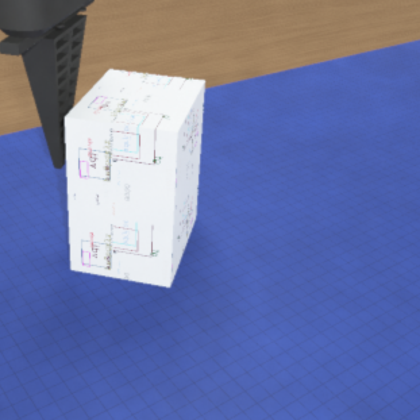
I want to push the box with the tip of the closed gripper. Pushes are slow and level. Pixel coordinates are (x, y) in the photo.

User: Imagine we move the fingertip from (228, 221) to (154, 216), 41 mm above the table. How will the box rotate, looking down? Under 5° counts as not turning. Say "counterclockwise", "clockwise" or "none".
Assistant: clockwise

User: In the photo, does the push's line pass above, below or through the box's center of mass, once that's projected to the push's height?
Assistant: Below it

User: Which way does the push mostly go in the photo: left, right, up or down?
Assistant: left
